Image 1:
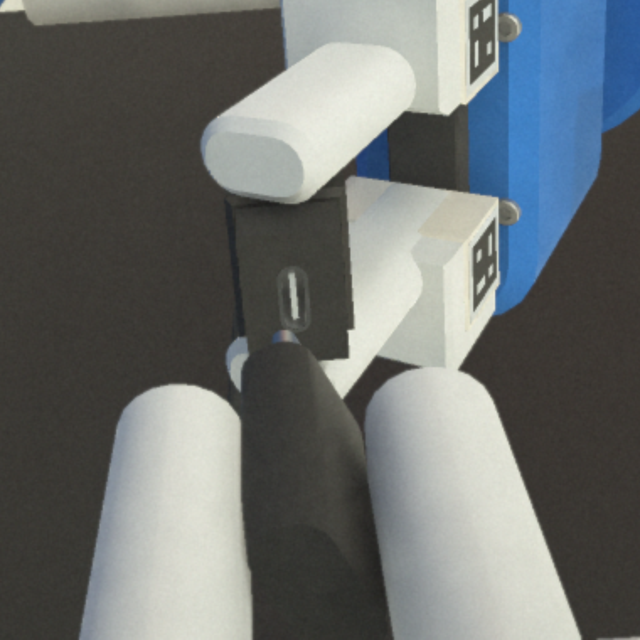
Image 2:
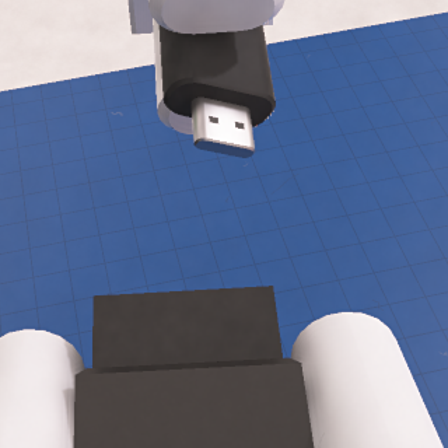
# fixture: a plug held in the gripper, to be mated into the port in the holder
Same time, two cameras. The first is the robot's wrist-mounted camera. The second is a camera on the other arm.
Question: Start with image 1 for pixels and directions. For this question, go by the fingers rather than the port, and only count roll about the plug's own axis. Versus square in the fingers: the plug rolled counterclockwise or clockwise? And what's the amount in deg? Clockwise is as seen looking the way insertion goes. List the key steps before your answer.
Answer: Across its tip, its midline runs from (287,365) to (308,355)
Square in the fingers, that would run from (285,360) to (309,359)
So it's rolled about 24° counterclockwise
So: Counterclockwise, 24°
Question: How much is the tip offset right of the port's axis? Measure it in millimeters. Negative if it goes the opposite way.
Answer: -0.2
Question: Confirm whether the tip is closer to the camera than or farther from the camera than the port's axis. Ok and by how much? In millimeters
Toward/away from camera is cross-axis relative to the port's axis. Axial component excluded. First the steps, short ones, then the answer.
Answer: Image 1: tip at (297,360), port at (294,299)
Image 2: tip at (224,149), port at (184,317)
Let g be the gap along the axis, d the offset away from image 1's camera, and s the offset to the right in image 1
s ≈ -0.2 mm
In image 1 it looks 6.1 mm out along the axis: 0.52 g + 0.85 d = 6.1
In image 2 it looks 20.4 mm out along the axis: 0.91 g + 0.42 s = 20.4
Solving: g = 22.5 mm, d = -6.6 mm
So: Closer, 6.6 mm
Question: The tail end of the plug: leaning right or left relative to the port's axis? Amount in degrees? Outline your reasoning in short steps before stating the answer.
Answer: Tip at (297,360)
30 mm back along its center line: (317,590)
If it were straight, that would be at (317,590)
The difference has a component of 0.0 px right
At about 13.25 px/mm, that's 0.0 / 13.25 = 0.0 mm
Its tail end leans asin(0.0 / 30) = 0° that way
So: 0°
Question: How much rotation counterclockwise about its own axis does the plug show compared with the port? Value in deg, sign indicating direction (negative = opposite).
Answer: 24
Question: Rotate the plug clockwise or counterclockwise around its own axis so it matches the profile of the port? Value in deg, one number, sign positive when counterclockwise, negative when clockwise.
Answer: -24
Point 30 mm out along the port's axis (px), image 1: (308,459)
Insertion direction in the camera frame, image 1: [0.04, -0.36, 0.93]
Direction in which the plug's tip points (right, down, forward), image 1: [0.04, -0.36, 0.93]
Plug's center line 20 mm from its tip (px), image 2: (212,34)
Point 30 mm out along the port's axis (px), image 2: (170,105)
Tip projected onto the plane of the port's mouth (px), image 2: (243,314)
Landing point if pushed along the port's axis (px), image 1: (288,254)
